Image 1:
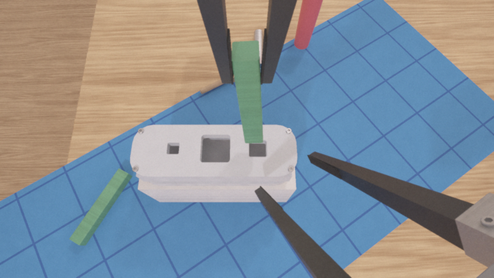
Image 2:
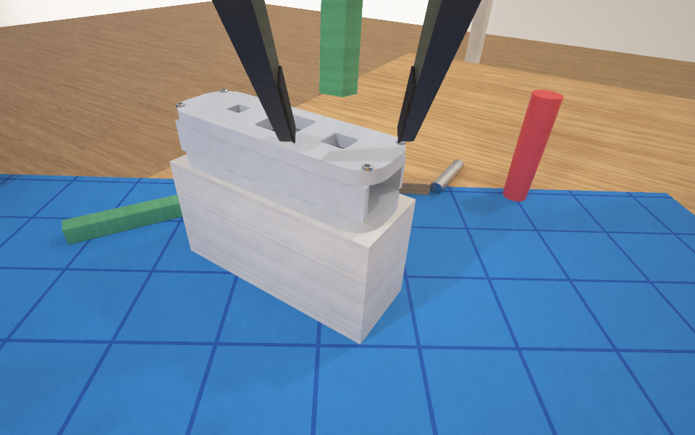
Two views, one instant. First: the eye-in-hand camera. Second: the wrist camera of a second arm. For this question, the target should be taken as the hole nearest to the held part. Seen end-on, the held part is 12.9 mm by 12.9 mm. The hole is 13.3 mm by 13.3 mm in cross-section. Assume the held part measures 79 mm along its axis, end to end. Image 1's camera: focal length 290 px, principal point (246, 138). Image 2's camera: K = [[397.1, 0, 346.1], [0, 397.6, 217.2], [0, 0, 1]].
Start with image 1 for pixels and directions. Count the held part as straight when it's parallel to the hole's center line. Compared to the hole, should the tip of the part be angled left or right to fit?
Left.
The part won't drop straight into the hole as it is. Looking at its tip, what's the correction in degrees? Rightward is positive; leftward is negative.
-4.7°
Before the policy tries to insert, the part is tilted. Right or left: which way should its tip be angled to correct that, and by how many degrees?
Left, 4.7 degrees
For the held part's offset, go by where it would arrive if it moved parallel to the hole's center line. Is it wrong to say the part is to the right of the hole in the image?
Yes
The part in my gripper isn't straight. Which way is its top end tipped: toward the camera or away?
Away from the camera.
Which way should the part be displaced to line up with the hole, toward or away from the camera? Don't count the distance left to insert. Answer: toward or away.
toward
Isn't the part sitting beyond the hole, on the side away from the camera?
Yes
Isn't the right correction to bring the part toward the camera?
Yes
